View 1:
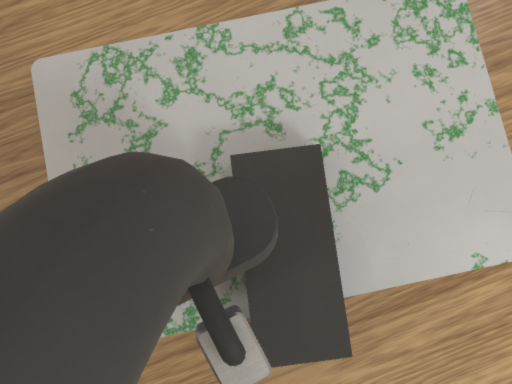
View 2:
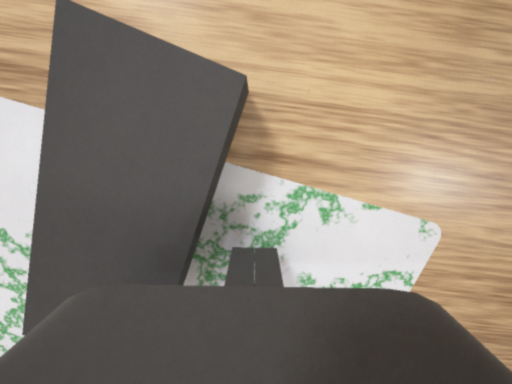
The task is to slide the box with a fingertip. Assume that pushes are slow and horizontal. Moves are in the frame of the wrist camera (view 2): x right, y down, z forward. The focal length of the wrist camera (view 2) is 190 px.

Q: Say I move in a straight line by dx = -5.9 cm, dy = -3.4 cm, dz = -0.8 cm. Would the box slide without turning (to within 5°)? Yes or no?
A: No
